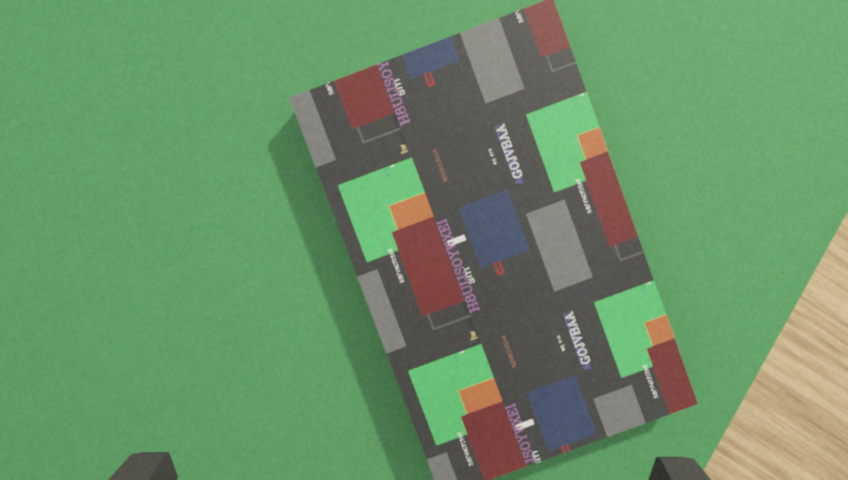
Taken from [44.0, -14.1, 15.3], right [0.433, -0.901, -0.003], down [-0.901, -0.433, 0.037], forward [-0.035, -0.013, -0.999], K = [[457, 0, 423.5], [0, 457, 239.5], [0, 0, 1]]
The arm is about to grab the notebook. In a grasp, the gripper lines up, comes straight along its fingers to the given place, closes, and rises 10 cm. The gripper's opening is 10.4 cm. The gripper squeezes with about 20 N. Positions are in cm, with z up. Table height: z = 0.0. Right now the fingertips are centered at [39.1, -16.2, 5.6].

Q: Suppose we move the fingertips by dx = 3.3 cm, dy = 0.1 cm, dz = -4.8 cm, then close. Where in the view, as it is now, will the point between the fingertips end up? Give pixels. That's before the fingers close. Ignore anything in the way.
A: [458, 294]

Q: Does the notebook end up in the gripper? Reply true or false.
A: false

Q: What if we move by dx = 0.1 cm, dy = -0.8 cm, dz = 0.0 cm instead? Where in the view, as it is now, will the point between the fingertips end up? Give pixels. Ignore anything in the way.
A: [448, 479]
